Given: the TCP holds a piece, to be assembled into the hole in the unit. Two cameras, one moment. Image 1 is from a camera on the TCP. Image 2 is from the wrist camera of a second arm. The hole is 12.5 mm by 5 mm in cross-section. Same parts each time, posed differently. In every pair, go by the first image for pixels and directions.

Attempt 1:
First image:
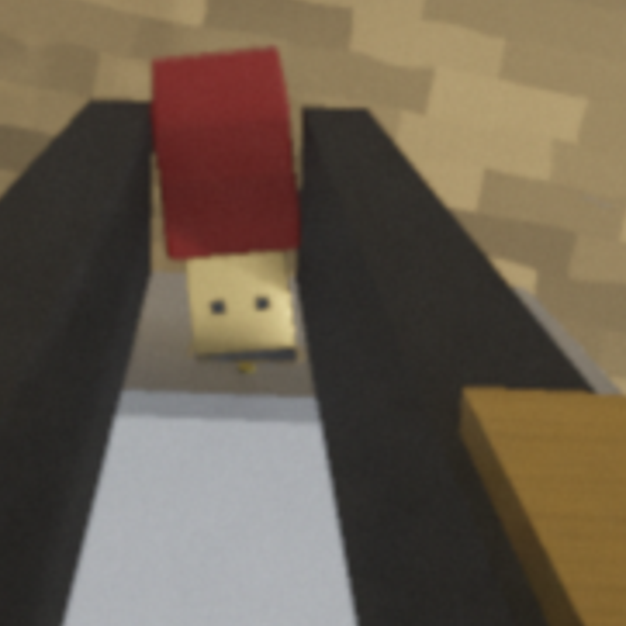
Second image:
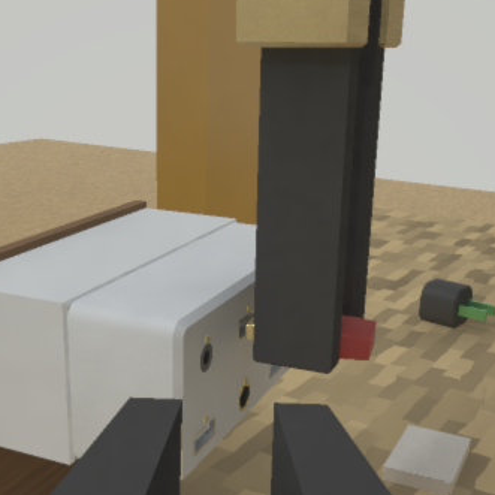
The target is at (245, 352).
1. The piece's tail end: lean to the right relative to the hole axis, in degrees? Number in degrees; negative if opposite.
-8

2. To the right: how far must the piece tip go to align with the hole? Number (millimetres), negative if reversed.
0.1

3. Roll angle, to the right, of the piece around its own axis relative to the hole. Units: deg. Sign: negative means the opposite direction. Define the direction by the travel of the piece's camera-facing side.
0

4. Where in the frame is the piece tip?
(244, 344)

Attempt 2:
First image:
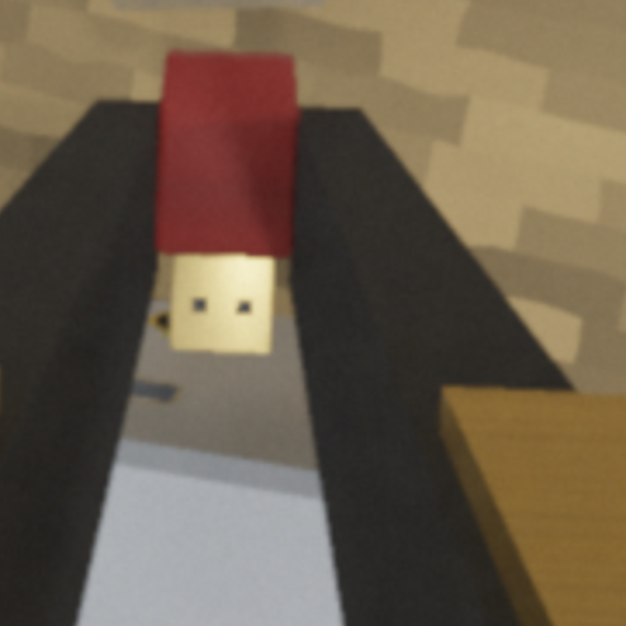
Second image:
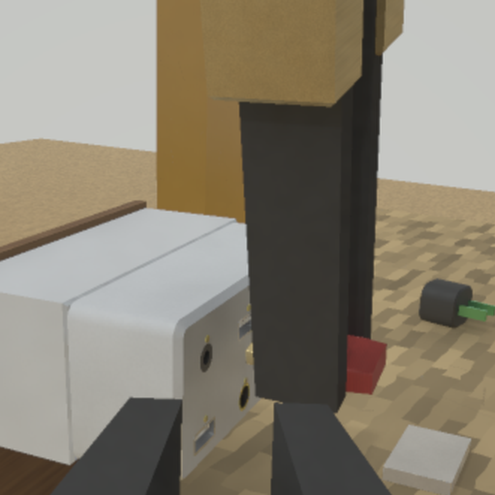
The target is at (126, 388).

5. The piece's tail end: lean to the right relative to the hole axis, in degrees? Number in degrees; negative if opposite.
0

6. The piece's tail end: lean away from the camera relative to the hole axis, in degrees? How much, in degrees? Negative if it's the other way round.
0

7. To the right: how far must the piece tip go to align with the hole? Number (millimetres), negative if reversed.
-11.4

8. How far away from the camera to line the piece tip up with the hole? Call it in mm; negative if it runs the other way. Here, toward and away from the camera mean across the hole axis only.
1.8

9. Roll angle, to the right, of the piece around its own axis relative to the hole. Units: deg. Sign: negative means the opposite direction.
13

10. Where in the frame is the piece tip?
(220, 344)
